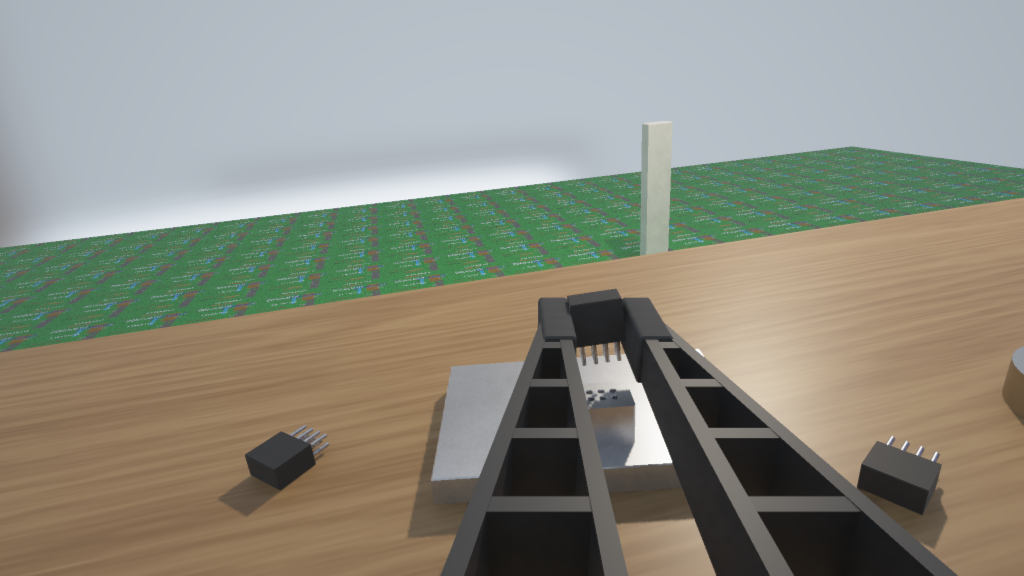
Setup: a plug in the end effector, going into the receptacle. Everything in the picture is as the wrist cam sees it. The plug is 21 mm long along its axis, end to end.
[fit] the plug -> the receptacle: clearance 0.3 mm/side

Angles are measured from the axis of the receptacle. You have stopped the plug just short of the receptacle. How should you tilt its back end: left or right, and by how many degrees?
Right, 5.1°
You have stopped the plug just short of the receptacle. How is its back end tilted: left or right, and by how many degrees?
Left, 5.1°
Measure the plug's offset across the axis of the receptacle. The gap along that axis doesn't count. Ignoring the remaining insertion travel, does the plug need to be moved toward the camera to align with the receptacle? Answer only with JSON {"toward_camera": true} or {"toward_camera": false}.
{"toward_camera": true}
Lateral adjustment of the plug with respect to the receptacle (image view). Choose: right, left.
Left
